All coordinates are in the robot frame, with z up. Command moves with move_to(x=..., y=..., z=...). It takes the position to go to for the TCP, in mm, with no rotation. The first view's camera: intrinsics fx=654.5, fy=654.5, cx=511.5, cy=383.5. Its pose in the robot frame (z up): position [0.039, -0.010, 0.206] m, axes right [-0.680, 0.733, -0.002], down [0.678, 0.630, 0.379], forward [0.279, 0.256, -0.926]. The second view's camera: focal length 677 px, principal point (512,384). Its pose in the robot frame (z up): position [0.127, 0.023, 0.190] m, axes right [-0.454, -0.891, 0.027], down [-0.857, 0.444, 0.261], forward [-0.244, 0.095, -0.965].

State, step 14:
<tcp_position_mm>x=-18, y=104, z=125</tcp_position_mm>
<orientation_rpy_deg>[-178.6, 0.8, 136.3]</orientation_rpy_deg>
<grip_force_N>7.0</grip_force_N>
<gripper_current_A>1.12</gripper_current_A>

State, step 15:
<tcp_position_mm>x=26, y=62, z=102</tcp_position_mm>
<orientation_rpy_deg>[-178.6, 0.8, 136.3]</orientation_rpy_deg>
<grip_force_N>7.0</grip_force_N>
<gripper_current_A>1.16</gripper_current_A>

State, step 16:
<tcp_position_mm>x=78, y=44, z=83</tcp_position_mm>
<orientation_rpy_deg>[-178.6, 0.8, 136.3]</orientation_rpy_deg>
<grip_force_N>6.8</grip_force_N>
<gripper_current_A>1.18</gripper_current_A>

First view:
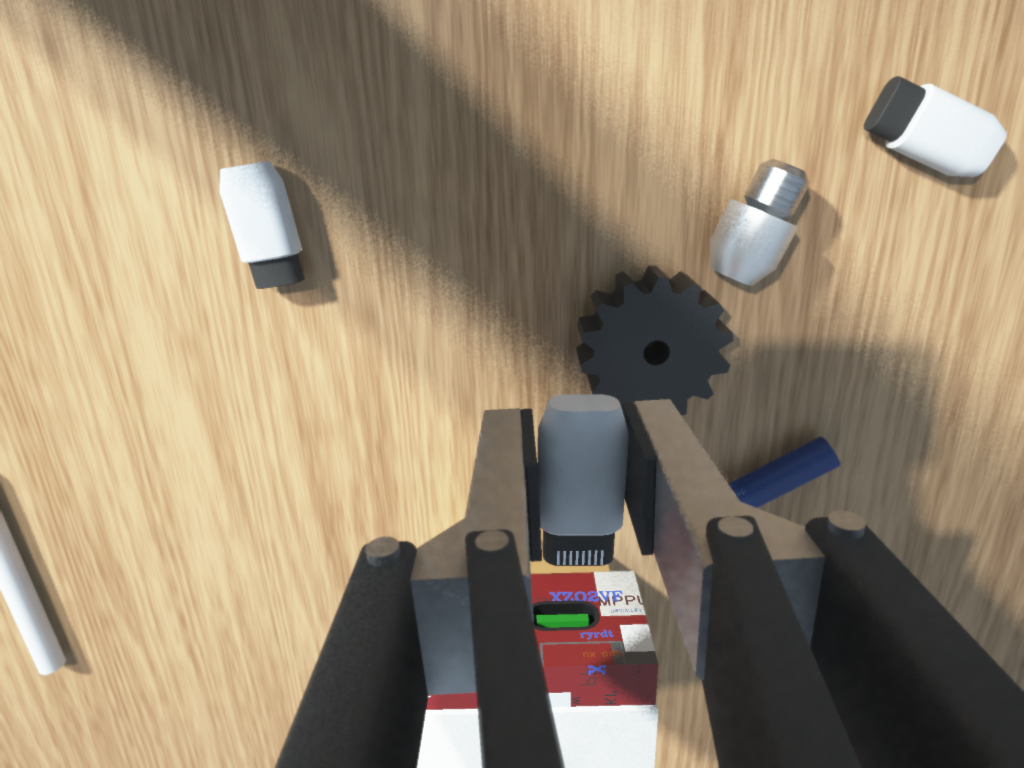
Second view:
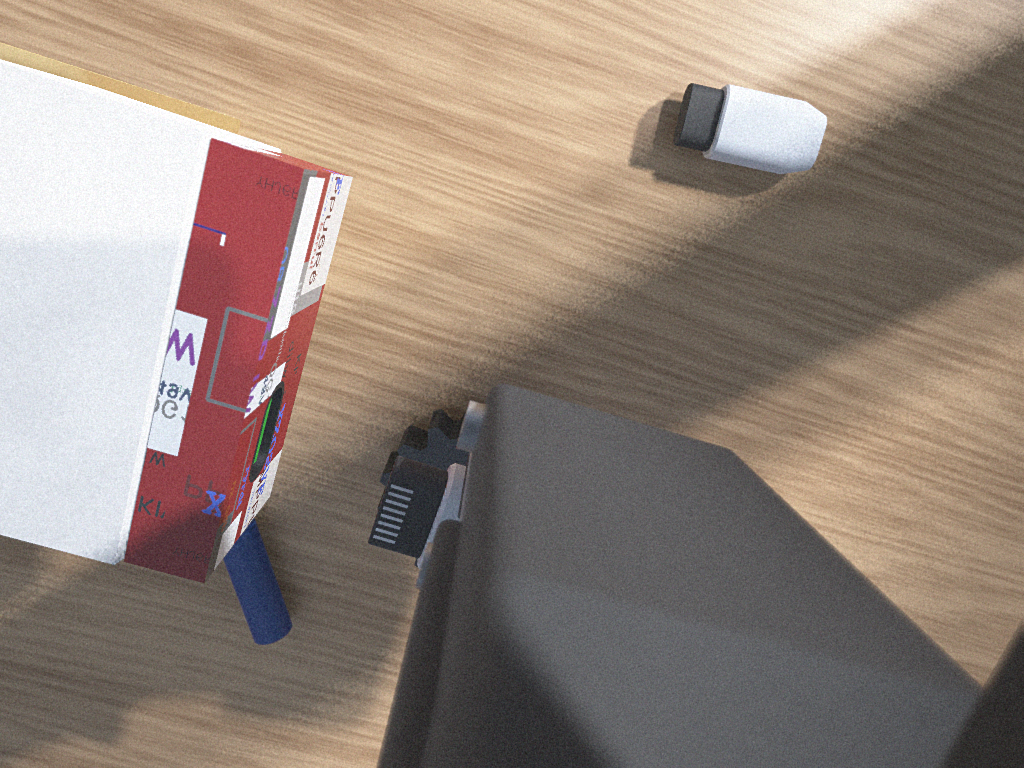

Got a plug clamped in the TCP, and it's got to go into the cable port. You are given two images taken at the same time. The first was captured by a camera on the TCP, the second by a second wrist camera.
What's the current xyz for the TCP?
x=78, y=44, z=83
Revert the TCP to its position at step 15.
move_to(x=26, y=62, z=102)
